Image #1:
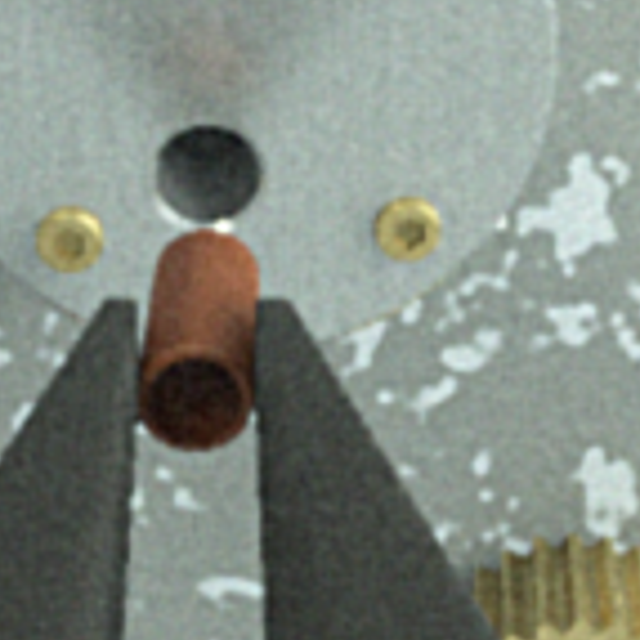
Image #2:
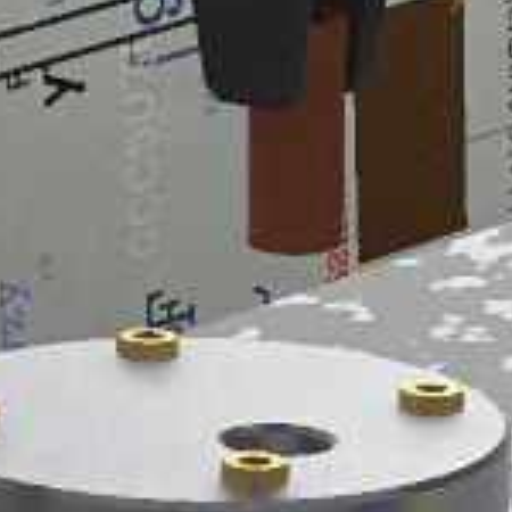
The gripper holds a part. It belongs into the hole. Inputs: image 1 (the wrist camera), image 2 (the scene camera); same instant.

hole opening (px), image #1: (207, 177)
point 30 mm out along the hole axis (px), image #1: (206, 310)
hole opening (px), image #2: (278, 439)

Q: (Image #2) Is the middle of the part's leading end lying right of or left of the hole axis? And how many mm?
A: 1.0 mm right

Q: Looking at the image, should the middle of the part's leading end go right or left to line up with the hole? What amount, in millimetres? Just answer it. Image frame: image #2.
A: 1.0 mm left
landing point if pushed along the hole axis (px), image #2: (288, 441)

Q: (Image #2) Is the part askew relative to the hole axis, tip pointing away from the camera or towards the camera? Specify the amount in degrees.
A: 2 degrees away
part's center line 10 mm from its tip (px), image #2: (296, 145)
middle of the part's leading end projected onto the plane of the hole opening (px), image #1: (207, 188)
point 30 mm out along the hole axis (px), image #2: (288, 150)
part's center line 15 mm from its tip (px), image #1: (199, 353)
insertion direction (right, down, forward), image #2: [0.00, 0.95, 0.32]
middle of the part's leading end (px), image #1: (206, 277)
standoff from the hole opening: 20.8 mm
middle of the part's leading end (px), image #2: (295, 242)
